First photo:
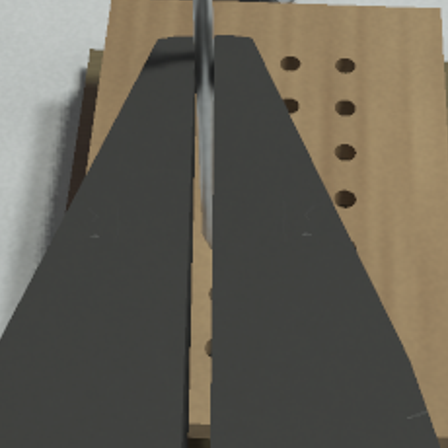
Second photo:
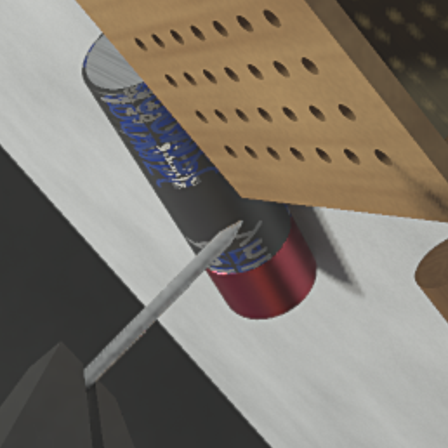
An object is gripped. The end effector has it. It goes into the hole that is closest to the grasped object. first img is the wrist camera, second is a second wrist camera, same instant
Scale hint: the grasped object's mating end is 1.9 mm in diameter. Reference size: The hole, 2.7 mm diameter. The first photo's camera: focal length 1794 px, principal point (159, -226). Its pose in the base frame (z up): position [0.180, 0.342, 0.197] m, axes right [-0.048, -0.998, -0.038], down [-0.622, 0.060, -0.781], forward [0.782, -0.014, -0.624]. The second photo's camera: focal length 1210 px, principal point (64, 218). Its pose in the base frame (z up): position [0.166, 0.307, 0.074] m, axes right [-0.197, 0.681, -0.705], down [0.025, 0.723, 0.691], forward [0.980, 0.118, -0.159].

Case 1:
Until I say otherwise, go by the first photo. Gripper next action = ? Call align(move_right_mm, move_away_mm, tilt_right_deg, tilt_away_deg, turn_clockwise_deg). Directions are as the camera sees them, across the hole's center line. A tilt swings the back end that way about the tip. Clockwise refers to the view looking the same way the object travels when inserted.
align(0.2, -0.2, 0, 0, 0)
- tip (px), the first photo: (211, 248)
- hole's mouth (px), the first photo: (216, 348)
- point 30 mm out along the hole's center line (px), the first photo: (211, 178)
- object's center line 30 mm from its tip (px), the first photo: (204, 56)
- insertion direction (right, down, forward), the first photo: [0.04, 0.78, 0.62]
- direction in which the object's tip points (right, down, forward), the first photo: [0.04, 0.78, 0.62]
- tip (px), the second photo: (241, 221)
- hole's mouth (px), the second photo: (347, 112)
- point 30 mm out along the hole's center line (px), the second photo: (169, 292)
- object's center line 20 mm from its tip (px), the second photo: (120, 344)
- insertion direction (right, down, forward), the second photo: [0.71, -0.69, 0.16]
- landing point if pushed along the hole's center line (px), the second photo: (347, 114)
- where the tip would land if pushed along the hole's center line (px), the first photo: (214, 346)
